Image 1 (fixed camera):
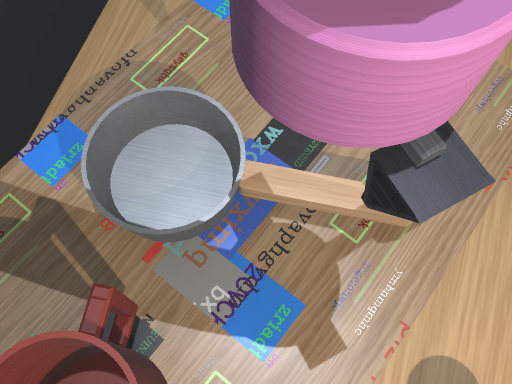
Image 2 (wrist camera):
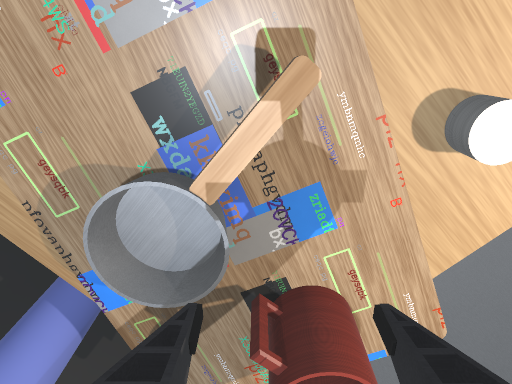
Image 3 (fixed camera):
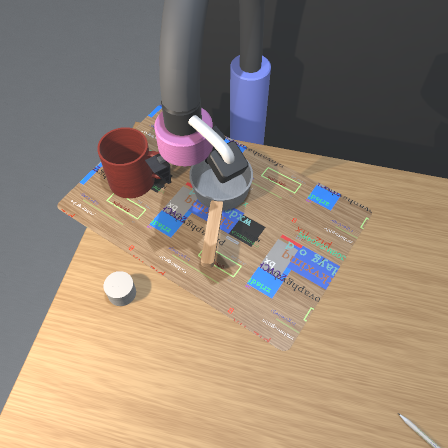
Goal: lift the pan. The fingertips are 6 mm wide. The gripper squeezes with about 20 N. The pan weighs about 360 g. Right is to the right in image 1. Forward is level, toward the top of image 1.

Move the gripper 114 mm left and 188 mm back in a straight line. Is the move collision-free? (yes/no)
yes
